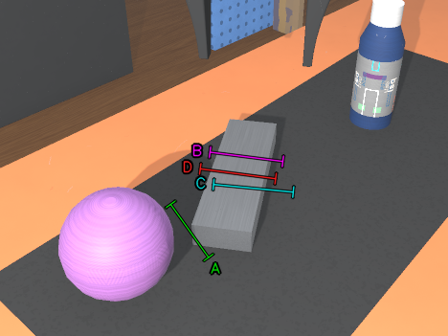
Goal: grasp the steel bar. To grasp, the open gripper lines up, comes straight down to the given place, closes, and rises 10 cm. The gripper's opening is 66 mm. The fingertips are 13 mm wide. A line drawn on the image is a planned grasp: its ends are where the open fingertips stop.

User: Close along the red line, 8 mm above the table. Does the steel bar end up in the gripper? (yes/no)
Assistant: yes
